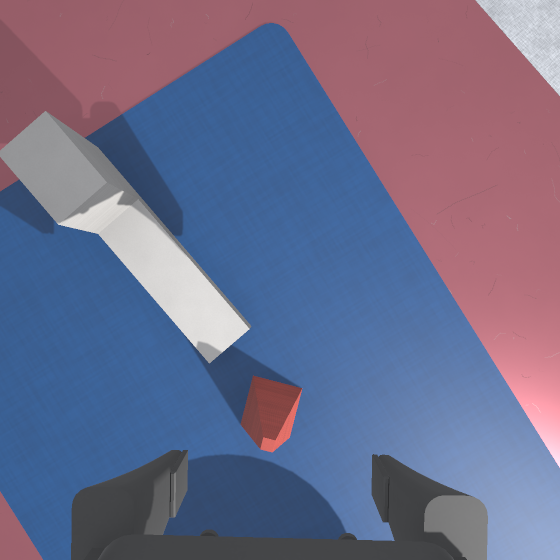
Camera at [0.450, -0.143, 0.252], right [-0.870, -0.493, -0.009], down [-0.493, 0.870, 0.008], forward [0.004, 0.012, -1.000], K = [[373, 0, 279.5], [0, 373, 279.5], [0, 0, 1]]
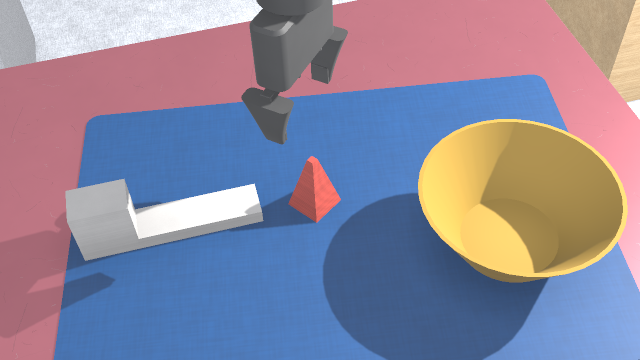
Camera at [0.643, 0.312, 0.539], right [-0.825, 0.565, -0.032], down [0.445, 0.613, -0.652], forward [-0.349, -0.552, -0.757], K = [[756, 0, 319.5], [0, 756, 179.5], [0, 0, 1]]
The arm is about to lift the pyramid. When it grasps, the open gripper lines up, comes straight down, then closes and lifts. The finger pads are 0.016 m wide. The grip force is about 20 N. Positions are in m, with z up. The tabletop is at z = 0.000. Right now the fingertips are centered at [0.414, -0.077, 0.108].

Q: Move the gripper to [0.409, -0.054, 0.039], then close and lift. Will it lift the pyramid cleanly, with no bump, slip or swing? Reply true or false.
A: true

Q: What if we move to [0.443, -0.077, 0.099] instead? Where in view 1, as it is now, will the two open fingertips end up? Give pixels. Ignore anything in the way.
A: [133, 424] and [305, 428]

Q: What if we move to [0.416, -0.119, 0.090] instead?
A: [242, 360] and [406, 363]

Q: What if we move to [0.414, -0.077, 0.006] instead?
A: [227, 389] and [334, 391]

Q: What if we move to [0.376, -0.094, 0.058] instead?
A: [292, 427] and [429, 430]

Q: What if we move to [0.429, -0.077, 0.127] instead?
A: [134, 477] and [346, 482]

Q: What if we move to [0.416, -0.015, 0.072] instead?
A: [141, 537] and [286, 540]

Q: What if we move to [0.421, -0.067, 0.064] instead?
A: [189, 434] and [329, 437]

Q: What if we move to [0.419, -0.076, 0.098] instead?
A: [181, 452] and [353, 456]
